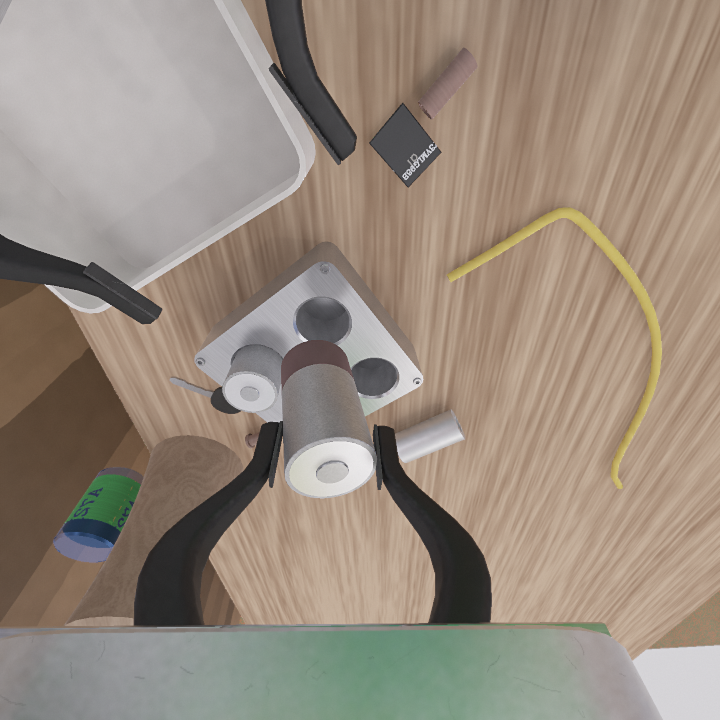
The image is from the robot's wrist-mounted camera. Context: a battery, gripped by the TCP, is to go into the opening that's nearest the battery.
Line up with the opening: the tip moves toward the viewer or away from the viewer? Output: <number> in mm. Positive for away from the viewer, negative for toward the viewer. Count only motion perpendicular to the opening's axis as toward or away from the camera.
5
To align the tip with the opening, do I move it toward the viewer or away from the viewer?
Away
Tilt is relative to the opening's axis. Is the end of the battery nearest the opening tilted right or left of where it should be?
left
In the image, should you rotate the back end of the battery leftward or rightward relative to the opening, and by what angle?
Leftward, 9°
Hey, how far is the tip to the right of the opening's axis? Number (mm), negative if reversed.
-1
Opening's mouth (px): [322, 323]
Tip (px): [315, 368]
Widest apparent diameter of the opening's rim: 54 px
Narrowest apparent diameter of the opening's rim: 47 px
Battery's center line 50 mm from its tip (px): [328, 446]
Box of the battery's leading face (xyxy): [281, 339, 348, 393]
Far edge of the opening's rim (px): [320, 346]
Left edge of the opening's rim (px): [295, 320]
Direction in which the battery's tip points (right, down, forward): [-0.20, -0.57, 0.80]
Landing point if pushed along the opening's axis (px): [321, 316]
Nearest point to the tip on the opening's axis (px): [317, 376]
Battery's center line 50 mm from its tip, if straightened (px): [306, 447]
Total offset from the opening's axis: 5 mm
